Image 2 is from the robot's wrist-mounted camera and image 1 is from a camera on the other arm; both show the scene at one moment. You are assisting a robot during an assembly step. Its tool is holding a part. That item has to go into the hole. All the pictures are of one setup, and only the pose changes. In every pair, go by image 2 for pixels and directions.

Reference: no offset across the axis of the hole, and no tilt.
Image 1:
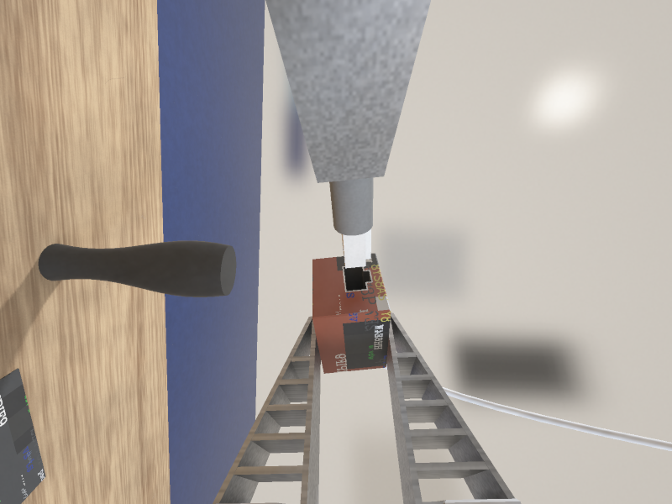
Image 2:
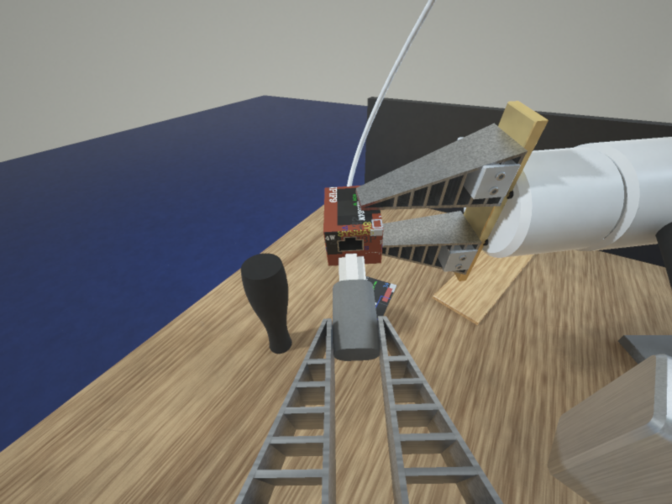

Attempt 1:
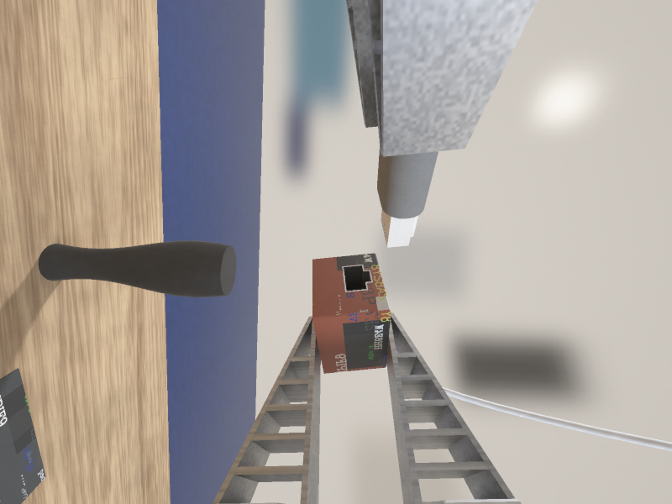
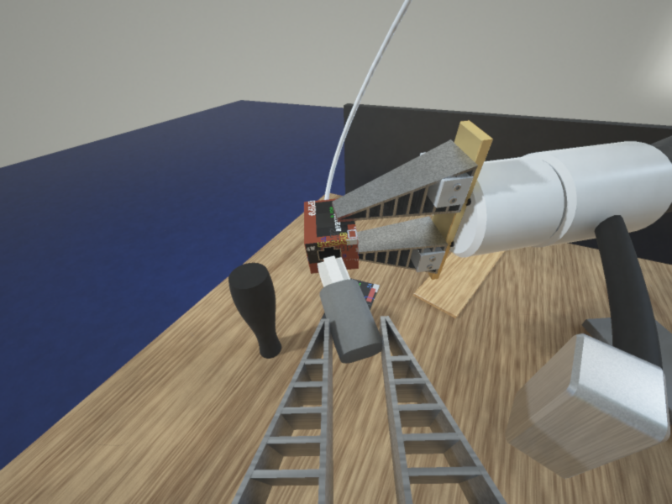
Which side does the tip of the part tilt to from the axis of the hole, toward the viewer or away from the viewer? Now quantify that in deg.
0°
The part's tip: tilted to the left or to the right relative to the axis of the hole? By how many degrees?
left, 12°
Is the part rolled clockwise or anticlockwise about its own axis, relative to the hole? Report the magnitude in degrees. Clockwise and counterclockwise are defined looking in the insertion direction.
clockwise, 1°
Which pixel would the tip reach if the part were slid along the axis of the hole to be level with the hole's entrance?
[327, 237]

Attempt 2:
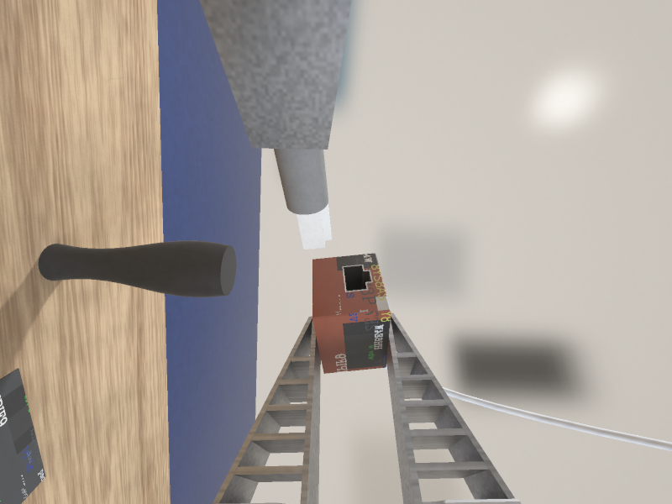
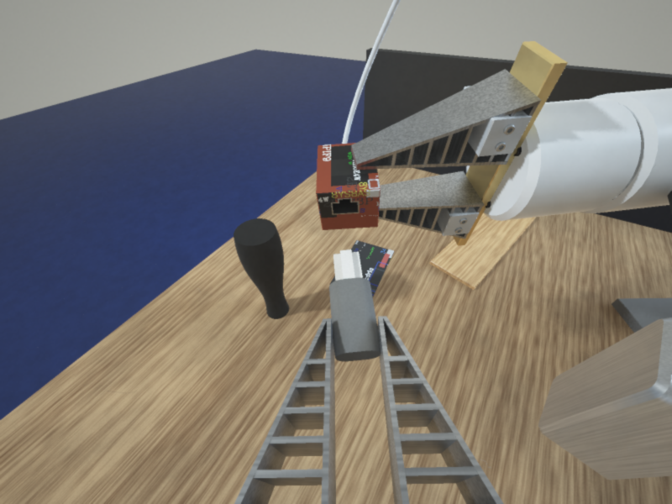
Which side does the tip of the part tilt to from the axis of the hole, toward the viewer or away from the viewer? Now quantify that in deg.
0°
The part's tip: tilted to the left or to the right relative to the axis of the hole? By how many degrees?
left, 4°
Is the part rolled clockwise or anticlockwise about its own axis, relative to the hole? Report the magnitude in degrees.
0°
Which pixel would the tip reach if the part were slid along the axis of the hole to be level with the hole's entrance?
[344, 225]

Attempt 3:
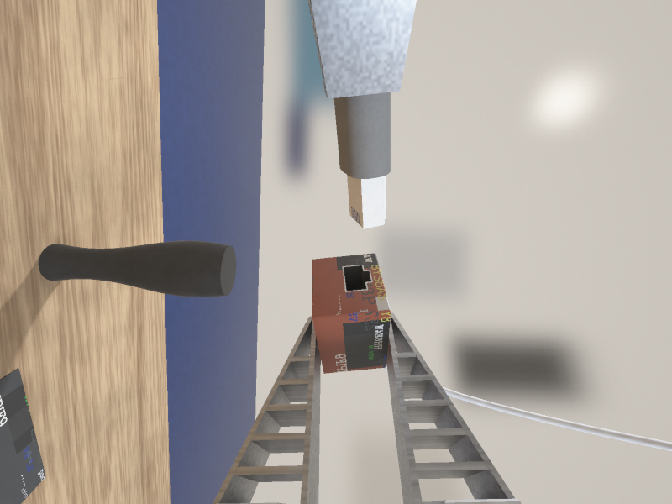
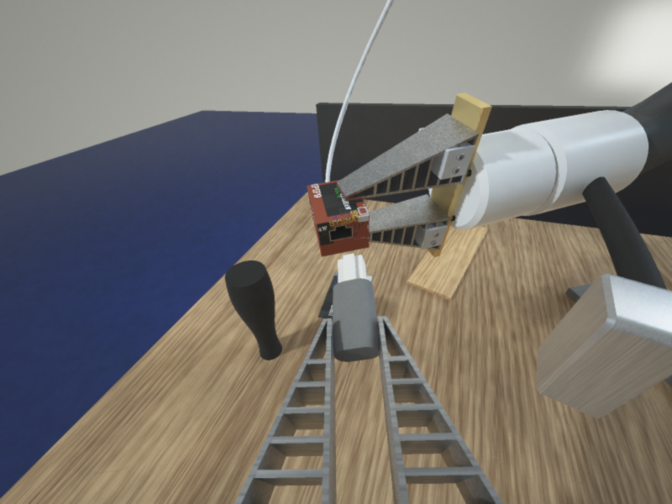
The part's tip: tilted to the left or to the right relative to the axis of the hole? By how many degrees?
right, 11°
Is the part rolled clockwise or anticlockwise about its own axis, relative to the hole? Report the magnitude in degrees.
anticlockwise, 14°
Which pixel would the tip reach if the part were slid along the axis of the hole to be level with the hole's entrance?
[340, 227]
